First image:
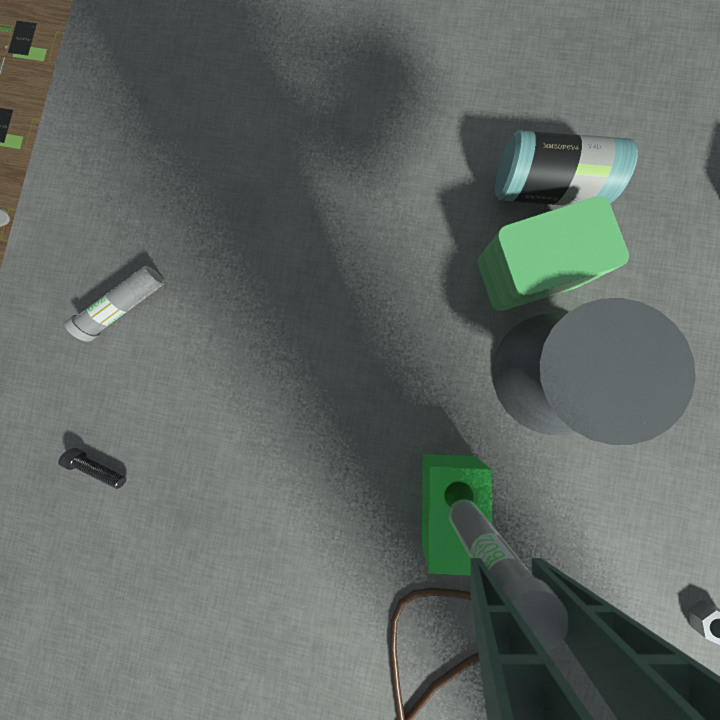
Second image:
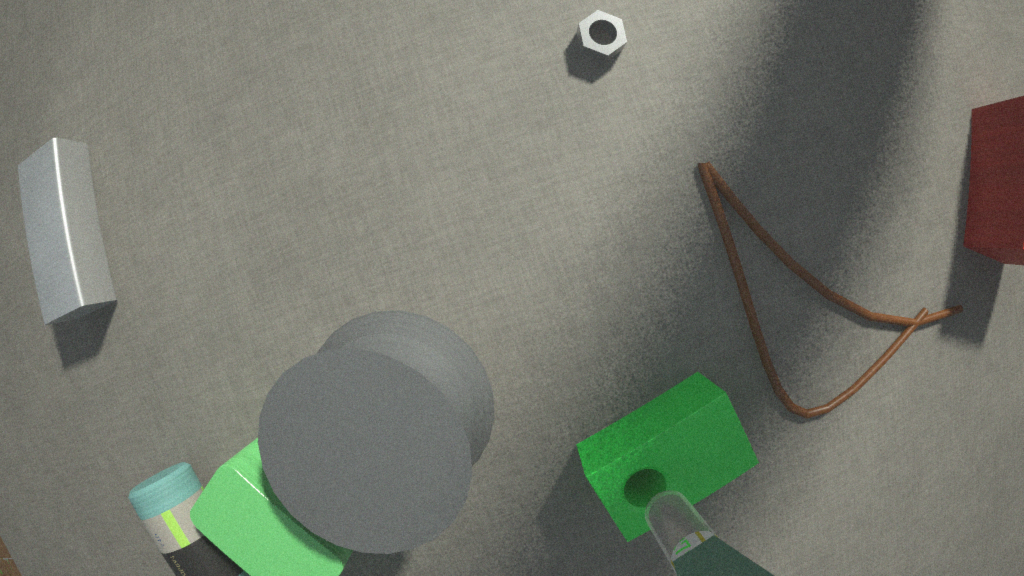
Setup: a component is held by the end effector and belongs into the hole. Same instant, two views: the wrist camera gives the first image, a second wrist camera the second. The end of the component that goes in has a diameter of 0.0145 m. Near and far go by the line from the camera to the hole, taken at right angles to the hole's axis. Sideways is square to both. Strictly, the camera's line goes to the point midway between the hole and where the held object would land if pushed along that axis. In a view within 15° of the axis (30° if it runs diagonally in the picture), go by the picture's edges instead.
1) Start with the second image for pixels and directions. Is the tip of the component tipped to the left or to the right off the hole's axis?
Left

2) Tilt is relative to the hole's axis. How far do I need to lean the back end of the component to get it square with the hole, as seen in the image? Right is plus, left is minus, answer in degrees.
-3°
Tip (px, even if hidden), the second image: (666, 510)
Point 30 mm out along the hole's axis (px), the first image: (477, 523)

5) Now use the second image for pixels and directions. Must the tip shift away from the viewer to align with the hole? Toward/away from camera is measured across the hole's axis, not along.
No

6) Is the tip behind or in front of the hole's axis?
Behind

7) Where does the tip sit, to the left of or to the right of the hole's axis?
Right
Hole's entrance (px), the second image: (646, 490)
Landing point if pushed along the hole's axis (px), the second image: (655, 490)
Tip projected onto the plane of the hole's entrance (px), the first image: (456, 502)
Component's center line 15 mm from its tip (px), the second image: (680, 530)
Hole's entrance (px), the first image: (459, 497)
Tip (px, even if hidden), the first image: (463, 513)
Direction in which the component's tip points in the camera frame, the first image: [0.00, 0.00, 1.00]

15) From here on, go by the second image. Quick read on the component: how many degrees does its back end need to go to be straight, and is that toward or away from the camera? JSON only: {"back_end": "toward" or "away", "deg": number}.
{"back_end": "away", "deg": 4}

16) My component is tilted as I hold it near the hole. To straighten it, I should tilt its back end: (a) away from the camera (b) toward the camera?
a
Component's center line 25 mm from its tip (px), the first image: (484, 544)
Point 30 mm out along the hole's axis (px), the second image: (669, 536)

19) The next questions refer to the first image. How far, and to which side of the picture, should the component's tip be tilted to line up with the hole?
4° to the right

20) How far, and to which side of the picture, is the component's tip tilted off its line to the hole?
4° to the left

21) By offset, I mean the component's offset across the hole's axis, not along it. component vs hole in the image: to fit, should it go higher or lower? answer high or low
high

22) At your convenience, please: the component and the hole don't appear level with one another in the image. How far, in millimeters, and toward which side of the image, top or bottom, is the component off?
Toward the bottom, 2.6 mm
